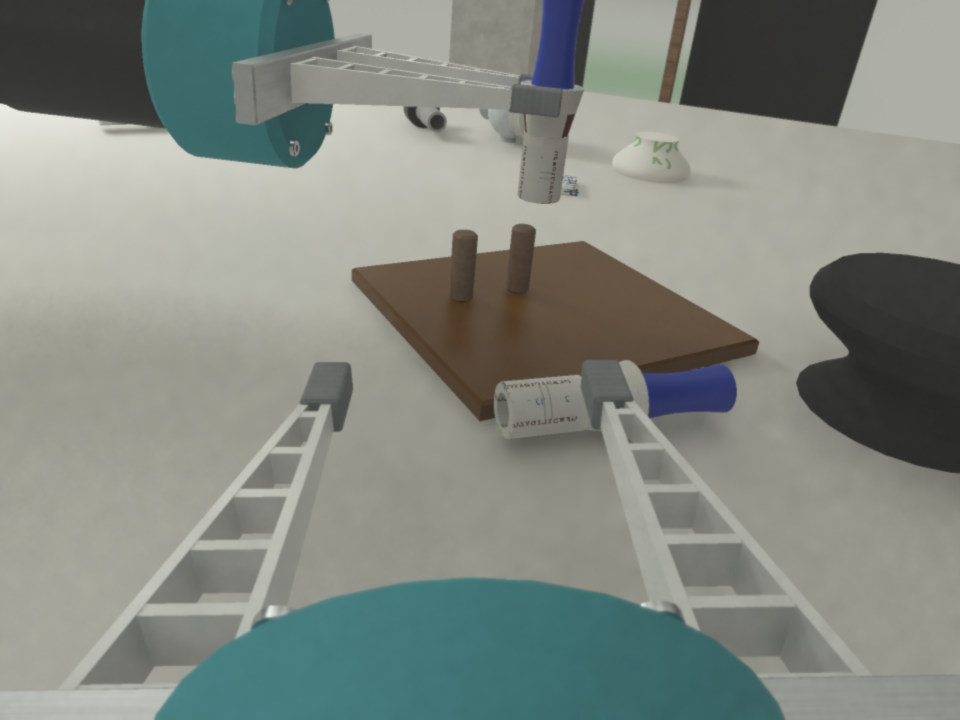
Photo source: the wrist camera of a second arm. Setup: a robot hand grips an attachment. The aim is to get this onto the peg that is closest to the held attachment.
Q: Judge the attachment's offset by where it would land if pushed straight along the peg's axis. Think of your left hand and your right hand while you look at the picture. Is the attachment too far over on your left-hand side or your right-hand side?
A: It's too far over on the right-hand side.

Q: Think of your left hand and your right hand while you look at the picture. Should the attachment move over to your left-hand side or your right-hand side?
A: It should move over to the left-hand side.
